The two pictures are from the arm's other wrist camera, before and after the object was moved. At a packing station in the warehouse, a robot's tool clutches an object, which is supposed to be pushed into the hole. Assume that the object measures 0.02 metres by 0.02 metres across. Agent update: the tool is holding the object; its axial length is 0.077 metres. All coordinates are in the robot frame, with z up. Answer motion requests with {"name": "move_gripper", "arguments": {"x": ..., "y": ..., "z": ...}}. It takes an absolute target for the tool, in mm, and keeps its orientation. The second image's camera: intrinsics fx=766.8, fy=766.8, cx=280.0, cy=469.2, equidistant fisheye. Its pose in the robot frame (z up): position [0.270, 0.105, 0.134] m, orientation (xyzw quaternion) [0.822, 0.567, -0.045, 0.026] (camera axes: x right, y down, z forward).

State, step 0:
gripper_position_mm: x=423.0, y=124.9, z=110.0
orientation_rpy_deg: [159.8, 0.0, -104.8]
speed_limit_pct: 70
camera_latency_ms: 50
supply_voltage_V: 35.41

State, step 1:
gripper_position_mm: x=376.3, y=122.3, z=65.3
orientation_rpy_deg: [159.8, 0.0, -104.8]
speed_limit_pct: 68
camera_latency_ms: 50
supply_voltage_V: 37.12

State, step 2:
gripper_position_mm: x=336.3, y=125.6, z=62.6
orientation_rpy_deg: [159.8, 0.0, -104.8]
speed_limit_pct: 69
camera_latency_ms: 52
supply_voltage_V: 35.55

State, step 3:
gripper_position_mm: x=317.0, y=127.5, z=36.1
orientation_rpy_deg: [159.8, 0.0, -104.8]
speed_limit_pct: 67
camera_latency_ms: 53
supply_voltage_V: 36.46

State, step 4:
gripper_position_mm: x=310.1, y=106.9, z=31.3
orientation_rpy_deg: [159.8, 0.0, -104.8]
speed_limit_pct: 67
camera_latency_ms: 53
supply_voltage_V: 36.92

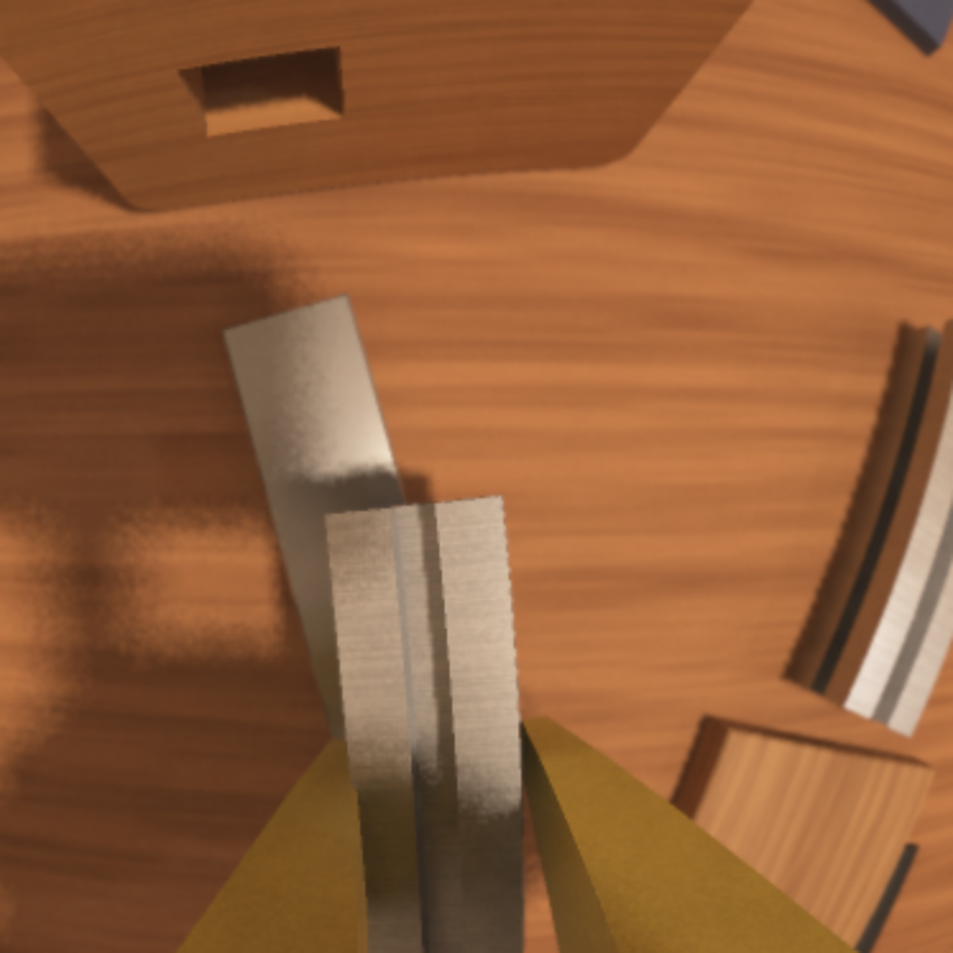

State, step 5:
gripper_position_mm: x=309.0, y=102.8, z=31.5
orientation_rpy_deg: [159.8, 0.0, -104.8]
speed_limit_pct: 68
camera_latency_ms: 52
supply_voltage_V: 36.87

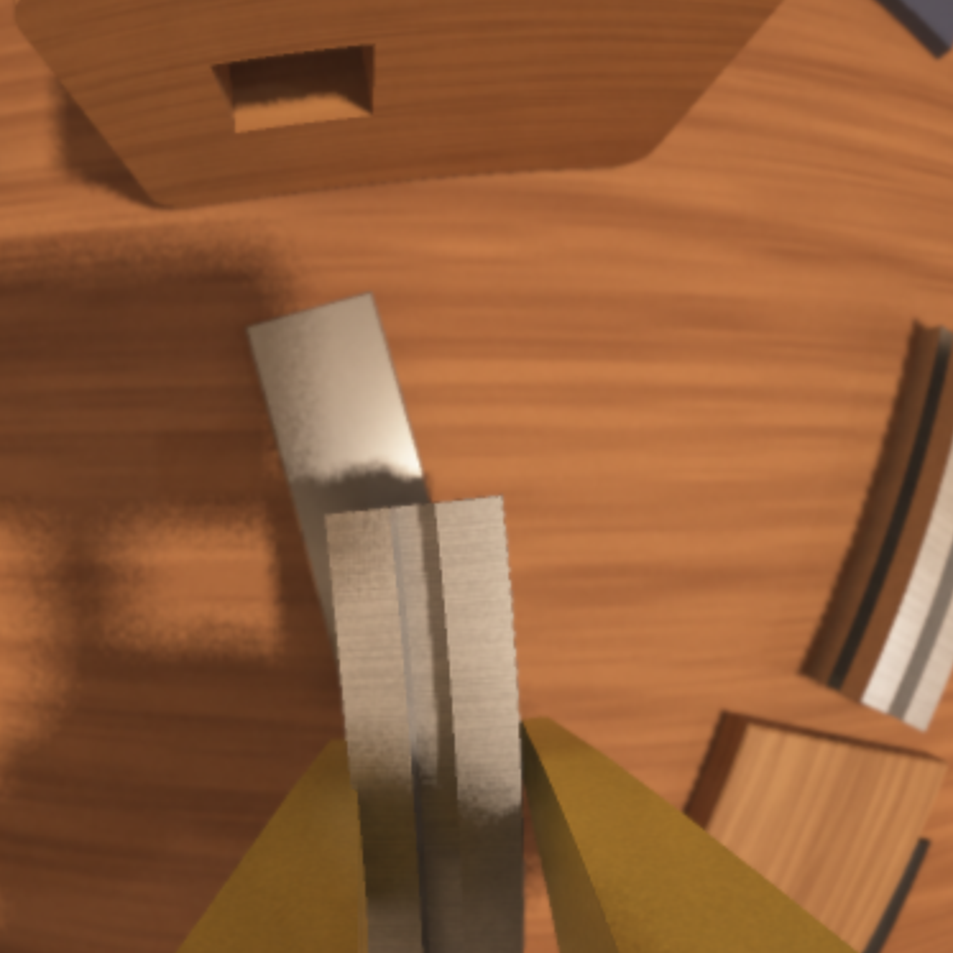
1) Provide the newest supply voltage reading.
36.87 V
